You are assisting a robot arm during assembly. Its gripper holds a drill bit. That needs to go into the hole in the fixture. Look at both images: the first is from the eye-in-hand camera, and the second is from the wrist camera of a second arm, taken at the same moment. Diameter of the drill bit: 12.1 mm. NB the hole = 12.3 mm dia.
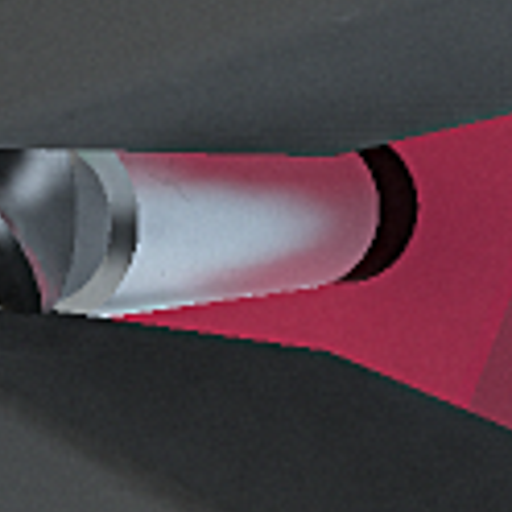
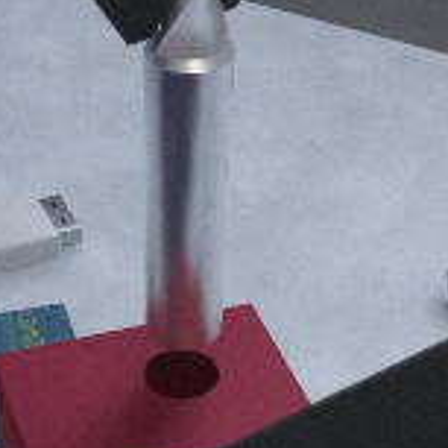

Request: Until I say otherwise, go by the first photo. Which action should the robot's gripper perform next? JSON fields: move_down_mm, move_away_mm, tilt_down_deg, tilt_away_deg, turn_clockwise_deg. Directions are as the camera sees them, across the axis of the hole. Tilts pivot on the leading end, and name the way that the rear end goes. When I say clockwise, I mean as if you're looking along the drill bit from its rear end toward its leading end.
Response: {"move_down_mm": 0.0, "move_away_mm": 0.0, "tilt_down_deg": 0, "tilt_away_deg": 0, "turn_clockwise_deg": 0}
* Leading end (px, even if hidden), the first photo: (305, 207)
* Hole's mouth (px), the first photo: (341, 205)
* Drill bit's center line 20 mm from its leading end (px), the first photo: (210, 212)
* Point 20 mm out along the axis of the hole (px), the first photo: (254, 210)
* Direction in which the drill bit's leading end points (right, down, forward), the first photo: [0.48, 0.01, 0.88]
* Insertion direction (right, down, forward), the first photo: [0.48, 0.01, 0.88]
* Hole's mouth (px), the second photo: (181, 373)
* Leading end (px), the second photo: (182, 331)
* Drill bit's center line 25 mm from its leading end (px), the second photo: (186, 195)
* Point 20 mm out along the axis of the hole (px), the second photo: (184, 273)
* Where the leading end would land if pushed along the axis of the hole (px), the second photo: (181, 373)
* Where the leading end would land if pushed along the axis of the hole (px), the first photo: (341, 205)
